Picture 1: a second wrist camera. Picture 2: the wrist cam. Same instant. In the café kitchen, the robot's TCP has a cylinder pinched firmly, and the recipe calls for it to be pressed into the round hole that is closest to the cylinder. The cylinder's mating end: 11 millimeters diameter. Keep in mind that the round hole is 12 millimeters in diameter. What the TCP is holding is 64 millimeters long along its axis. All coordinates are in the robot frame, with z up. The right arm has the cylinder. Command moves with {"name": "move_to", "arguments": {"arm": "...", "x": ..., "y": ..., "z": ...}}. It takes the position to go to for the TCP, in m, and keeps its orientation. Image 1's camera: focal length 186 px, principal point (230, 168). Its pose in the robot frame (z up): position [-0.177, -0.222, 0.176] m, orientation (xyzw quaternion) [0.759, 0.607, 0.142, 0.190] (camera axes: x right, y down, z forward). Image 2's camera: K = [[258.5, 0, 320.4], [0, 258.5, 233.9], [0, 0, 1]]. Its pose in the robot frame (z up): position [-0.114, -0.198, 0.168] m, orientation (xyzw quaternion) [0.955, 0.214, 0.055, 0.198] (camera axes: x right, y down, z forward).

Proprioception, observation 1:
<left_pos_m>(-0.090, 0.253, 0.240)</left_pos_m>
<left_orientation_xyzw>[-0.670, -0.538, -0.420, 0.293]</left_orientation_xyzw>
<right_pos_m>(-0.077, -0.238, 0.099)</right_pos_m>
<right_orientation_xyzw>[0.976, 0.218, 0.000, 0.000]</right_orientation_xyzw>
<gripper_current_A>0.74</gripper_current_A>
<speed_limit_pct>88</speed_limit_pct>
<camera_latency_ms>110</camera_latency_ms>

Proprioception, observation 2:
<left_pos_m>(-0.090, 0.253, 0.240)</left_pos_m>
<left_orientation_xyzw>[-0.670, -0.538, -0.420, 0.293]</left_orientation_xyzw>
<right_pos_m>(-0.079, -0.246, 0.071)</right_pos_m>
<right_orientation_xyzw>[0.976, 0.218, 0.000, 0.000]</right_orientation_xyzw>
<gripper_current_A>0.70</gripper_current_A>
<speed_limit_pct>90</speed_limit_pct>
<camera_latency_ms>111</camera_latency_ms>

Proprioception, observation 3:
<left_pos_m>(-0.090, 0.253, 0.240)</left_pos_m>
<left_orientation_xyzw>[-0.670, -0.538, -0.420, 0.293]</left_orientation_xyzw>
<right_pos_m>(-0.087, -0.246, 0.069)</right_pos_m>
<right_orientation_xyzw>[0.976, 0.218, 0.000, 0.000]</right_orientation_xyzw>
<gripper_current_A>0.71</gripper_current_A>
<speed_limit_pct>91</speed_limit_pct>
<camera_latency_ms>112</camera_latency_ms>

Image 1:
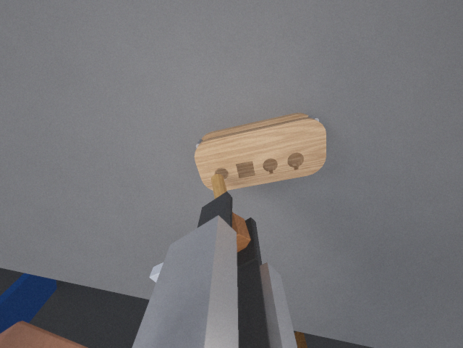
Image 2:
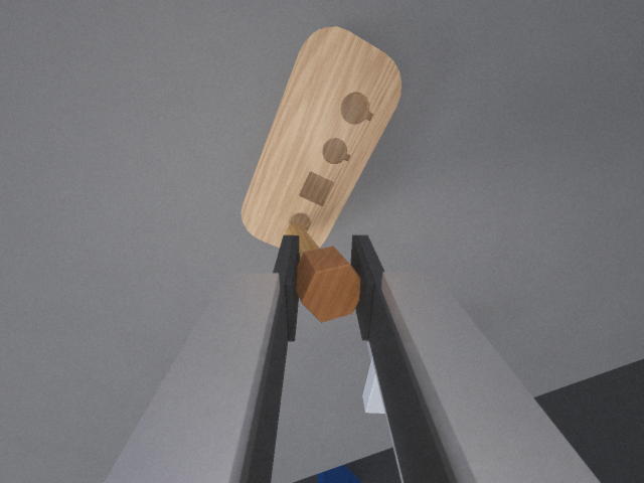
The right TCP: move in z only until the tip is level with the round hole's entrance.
{"name": "move_to", "arguments": {"arm": "right", "x": -0.087, "y": -0.246, "z": 0.061}}

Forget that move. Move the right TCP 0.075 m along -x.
{"name": "move_to", "arguments": {"arm": "right", "x": -0.162, "y": -0.246, "z": 0.069}}
